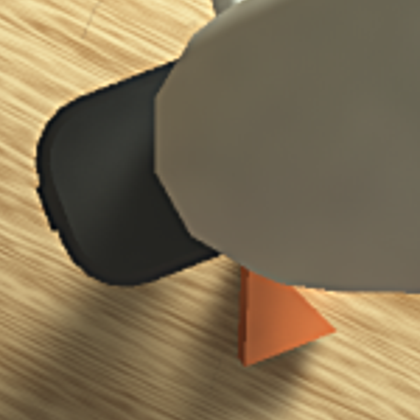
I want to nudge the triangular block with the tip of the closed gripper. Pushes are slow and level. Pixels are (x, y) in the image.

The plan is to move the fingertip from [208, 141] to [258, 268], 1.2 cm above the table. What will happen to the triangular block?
It slides along with almost no turn.
